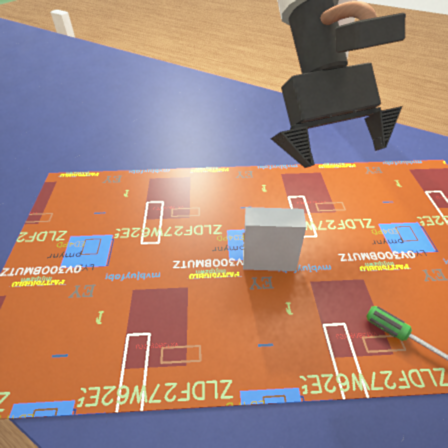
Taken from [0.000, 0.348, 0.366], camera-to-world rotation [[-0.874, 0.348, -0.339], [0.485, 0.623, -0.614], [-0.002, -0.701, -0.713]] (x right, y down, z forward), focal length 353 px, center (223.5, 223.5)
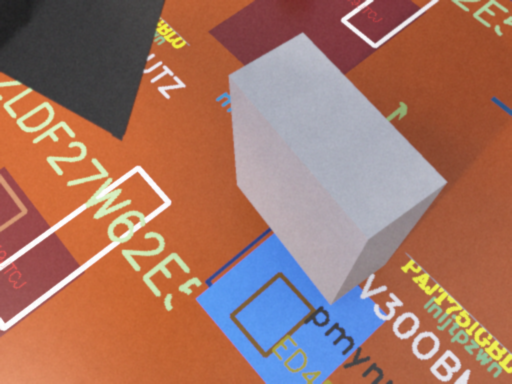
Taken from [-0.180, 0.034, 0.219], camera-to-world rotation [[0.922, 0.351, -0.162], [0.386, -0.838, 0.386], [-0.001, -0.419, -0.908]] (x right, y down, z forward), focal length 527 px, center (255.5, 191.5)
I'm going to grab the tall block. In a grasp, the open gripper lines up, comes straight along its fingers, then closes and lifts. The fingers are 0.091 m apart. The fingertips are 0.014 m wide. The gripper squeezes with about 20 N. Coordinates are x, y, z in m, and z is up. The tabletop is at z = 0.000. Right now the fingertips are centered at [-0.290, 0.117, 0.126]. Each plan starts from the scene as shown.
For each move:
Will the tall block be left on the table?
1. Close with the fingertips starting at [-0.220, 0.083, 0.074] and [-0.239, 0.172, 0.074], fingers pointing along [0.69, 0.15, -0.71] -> Yes
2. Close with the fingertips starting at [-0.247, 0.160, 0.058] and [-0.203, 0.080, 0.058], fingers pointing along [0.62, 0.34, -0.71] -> Yes
